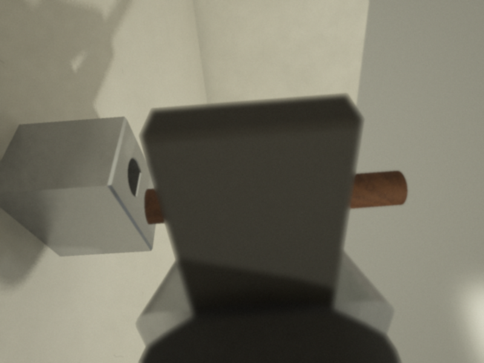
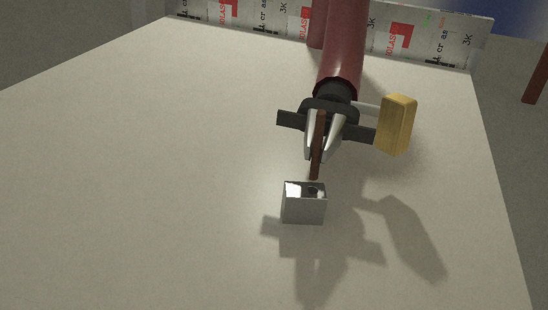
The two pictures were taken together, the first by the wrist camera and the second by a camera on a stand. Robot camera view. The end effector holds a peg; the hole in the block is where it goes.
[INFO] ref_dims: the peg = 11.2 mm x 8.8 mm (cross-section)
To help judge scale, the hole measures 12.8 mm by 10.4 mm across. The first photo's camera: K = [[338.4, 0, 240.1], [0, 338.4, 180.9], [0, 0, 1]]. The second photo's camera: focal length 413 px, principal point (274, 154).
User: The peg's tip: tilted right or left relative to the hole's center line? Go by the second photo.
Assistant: Right
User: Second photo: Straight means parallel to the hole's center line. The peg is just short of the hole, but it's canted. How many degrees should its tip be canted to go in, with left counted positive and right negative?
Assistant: +2.6°
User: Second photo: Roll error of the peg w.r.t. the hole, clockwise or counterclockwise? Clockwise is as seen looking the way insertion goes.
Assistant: Clockwise
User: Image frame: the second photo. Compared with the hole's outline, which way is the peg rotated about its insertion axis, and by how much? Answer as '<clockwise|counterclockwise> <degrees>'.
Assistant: clockwise 16.4
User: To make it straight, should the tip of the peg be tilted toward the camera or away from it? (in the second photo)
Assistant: The tip should be tilted 3.5° toward the camera.
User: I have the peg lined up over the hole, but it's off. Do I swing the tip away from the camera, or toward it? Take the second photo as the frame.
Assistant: Toward the camera.
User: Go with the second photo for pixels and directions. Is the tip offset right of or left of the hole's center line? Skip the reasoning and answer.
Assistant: Left
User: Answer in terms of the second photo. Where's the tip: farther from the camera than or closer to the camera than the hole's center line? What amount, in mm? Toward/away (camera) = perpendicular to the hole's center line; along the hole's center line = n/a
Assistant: 13 mm farther
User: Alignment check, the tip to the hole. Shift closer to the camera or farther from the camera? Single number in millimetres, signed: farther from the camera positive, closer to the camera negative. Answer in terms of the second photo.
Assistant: -13
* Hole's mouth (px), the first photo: (135, 177)
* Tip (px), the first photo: (148, 206)
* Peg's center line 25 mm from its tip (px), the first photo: (228, 200)
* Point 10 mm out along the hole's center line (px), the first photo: (164, 175)
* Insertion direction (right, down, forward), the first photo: [-1.00, 0.07, 0.04]
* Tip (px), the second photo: (312, 177)
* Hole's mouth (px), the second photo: (311, 190)
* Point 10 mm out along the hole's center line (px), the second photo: (313, 182)
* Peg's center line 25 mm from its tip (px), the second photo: (315, 158)
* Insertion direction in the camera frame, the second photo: [-0.09, 0.83, 0.55]
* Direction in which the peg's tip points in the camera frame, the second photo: [-0.04, 0.80, 0.59]
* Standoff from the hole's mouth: 7 mm
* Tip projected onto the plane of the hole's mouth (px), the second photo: (311, 182)
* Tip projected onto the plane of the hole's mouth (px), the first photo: (127, 208)
